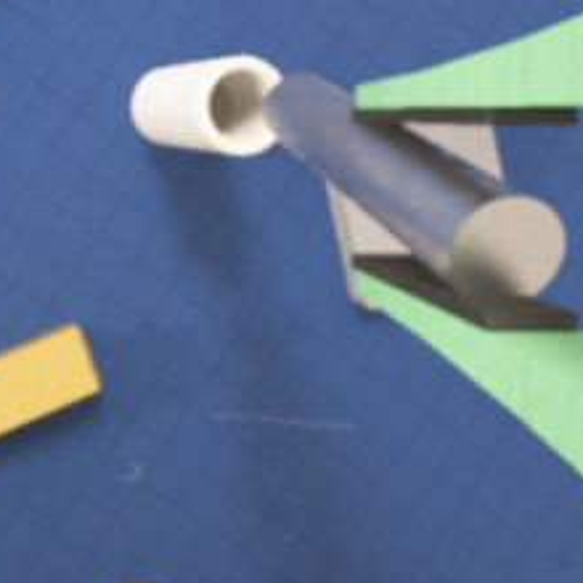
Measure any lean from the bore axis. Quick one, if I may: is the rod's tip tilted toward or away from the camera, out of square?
Away
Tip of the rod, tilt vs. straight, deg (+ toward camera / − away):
-4°
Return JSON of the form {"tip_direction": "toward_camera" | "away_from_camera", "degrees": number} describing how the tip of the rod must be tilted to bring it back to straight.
{"tip_direction": "toward_camera", "degrees": 4}
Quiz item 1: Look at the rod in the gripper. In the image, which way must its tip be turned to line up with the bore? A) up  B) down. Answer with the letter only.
B
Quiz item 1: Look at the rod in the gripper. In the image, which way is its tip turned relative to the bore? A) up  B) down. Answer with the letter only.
A
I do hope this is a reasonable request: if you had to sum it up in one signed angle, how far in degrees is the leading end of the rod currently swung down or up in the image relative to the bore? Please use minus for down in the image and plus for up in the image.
+15°
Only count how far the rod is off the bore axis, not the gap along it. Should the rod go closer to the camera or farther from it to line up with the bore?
Closer
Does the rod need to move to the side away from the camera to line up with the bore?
No
